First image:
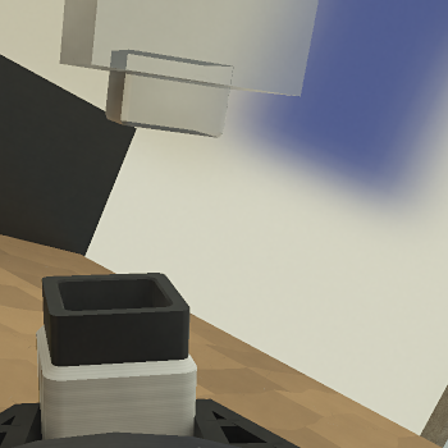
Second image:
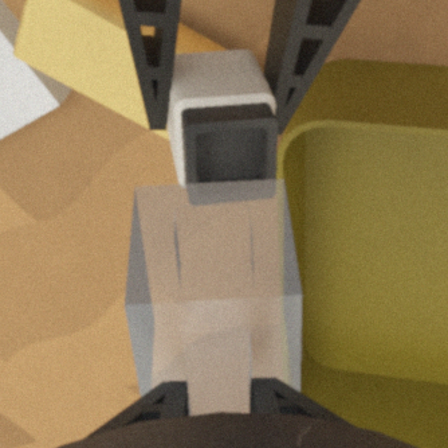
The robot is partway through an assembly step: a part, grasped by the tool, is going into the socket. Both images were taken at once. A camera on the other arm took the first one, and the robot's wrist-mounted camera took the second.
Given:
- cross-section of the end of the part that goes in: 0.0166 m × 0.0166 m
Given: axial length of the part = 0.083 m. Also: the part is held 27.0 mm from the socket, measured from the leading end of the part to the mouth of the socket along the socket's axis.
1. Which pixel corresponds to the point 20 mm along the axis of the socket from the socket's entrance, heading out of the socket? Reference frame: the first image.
(111,174)
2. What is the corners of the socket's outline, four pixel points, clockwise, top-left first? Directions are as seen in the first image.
(56,280), (152,276), (173,306), (65,310)
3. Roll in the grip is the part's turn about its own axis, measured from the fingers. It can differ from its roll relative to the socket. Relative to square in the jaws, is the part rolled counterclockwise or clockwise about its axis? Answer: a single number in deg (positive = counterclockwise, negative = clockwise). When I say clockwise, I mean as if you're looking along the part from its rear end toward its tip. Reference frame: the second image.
2
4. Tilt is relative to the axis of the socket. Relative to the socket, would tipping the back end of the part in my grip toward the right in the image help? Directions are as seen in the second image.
Yes
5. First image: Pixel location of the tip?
(161,128)
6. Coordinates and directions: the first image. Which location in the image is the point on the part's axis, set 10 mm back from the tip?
(169,62)
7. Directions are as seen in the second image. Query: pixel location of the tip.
(214,233)
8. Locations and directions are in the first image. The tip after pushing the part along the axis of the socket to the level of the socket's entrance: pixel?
(158,287)
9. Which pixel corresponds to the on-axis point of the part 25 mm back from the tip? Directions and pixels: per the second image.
(216,306)
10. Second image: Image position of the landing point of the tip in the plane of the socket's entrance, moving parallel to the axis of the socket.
(198,173)
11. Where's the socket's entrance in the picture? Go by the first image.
(112,292)
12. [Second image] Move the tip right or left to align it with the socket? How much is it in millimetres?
9 mm right
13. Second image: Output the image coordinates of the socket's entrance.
(232,163)
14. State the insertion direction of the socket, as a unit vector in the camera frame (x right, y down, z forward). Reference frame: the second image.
[-0.19, -0.65, 0.73]
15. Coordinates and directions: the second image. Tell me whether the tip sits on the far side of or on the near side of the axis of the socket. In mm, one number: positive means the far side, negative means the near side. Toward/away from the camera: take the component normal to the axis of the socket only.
0
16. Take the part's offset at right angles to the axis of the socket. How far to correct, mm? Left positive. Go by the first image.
8 mm
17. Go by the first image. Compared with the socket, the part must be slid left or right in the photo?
Left
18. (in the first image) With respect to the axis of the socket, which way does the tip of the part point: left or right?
left
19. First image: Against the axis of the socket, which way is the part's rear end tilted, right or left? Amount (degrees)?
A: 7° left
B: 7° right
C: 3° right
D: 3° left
B
